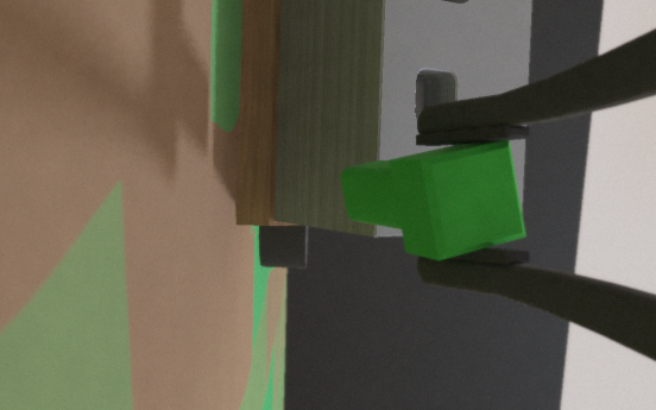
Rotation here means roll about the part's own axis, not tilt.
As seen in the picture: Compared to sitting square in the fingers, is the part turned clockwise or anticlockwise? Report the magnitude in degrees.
anticlockwise, 12 degrees
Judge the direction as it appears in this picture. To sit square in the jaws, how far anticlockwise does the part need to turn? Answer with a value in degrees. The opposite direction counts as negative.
-12
